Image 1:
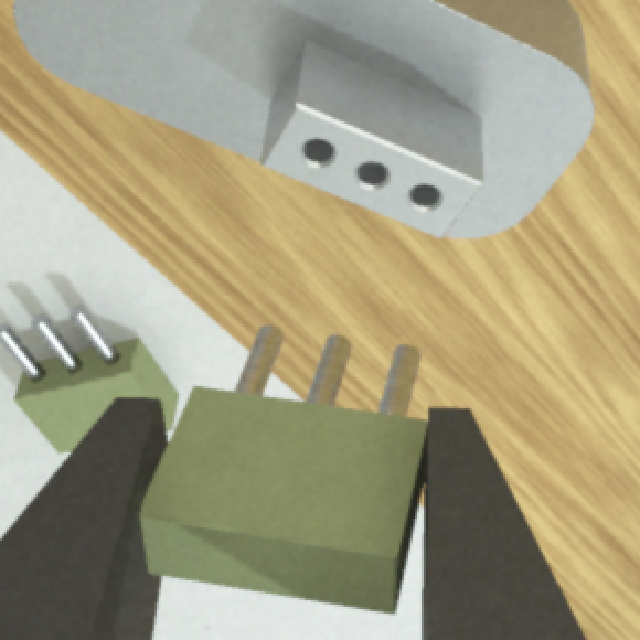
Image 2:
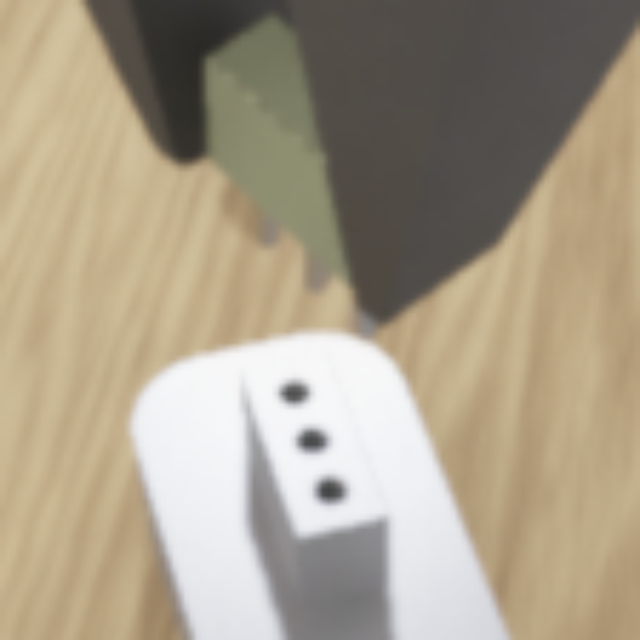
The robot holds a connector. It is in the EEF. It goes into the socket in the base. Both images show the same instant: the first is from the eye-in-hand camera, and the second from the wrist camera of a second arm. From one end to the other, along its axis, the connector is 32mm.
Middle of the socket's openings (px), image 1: (372,175)
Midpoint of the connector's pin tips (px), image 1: (338,344)
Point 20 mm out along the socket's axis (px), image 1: (364,280)
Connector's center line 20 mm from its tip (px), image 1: (296,474)
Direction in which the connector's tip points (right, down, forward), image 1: [0.17, -0.59, 0.79]
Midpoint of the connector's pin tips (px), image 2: (316,281)
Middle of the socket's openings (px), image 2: (312,440)
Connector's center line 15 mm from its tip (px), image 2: (319,204)
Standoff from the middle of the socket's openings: 31 mm
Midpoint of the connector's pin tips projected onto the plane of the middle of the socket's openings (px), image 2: (321,455)
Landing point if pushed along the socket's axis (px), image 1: (353,170)

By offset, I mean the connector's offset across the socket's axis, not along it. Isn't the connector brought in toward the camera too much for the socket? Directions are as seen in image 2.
Yes

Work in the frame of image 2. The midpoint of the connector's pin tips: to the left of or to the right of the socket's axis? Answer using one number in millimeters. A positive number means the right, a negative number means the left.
1

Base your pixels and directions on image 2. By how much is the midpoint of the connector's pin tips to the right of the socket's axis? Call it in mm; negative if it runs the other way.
1

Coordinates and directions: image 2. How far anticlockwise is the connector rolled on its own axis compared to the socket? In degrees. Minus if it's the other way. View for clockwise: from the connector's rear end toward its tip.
27

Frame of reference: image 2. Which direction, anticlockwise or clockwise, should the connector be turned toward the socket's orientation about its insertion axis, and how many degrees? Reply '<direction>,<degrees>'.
clockwise,27

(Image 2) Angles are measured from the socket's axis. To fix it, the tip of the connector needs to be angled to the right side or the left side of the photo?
It needs to be angled to the right side.

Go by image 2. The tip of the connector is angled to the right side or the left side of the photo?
It is angled to the left side.

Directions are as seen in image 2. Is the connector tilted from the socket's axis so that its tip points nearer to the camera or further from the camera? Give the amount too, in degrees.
10° further

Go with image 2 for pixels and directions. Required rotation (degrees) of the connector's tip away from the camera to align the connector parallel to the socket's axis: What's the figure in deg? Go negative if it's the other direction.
-10
